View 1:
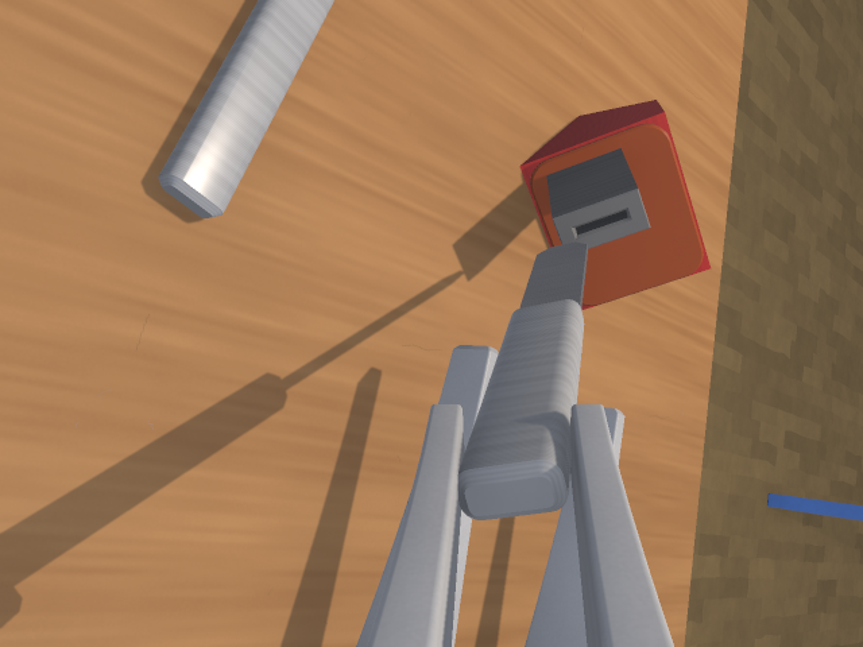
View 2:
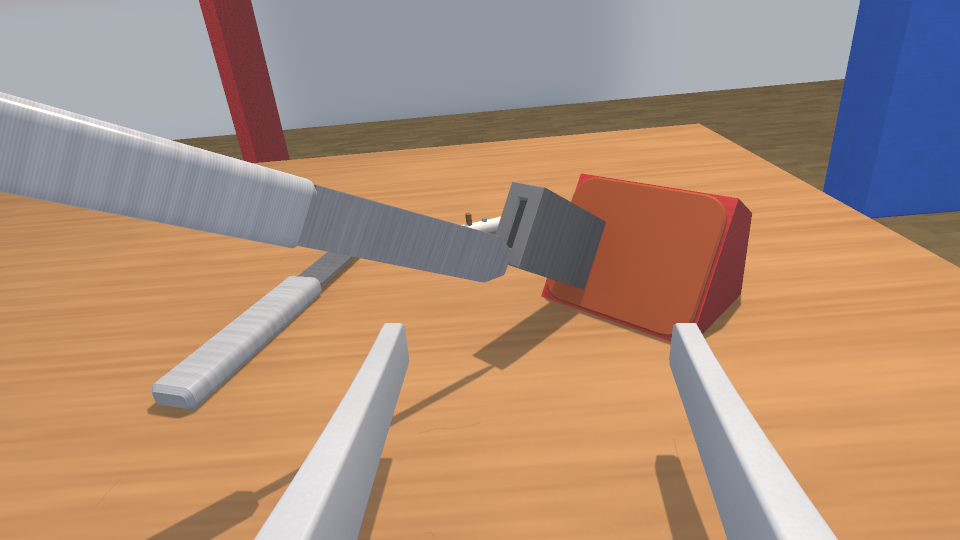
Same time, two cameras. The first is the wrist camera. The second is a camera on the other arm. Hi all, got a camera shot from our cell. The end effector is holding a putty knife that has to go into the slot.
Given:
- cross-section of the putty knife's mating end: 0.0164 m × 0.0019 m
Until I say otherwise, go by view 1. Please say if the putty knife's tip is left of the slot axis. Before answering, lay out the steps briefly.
Tip at (563, 245), slot at (601, 223)
Gap along the axis ≈ 0.6 mm
Pushed straight in, it lands at (563, 245)
Its miss has a component of 41.6 px left
Scale that way ≈ 3.09 px/mm
Offset = 41.6 / 3.09 = 13.5 mm
=> Yes

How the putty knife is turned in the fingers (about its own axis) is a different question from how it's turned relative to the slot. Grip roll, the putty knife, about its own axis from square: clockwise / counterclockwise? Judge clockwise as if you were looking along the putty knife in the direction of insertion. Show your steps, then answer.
Across its tip, its midline runs from (551, 248) to (576, 243)
Square in the fingers, that would run from (550, 245) to (576, 246)
So it's rolled about 13° counterclockwise
=> Counterclockwise

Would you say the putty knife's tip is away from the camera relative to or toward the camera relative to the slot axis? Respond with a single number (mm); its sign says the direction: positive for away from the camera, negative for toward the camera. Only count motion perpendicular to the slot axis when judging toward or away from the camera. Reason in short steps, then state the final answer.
View 1: tip at (563, 245), slot at (601, 223)
View 2: tip at (507, 263), slot at (514, 223)
Let g be the gap along the axis, d the offset away from view 1's camera, and s the offset to the right in view 1
s ≈ -13.5 mm
In view 1 it looks 3.6 mm out along the axis: 0.36 g + 0.93 d + 0.06 s = 3.6
In view 2 it looks -3.3 mm out along the axis: 0.62 g - 0.78 d = -3.3
Solving: g = 0.4 mm, d = 4.6 mm
=> 4.6

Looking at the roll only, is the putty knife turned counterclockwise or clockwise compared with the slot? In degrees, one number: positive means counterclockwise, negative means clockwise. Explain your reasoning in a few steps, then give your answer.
Across its tip, its midline runs from (551, 248) to (576, 243)
Matched to the slot, that would run from (551, 249) to (575, 241)
So it's rolled about 6° clockwise
=> -6

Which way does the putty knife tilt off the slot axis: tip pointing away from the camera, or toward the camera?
Away

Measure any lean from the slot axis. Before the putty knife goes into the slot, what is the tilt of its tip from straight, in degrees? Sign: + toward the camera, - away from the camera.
-9°
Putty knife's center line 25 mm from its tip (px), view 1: (559, 266)
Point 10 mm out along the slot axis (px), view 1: (604, 234)
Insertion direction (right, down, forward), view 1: [0.08, -0.46, 0.89]
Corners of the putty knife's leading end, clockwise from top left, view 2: (511, 251), (512, 252), (504, 275), (502, 274)
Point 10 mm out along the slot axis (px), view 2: (497, 216)
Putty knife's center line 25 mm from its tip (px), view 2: (451, 249)
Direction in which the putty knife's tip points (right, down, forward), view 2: [0.74, 0.16, 0.65]
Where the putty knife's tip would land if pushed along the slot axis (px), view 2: (508, 263)
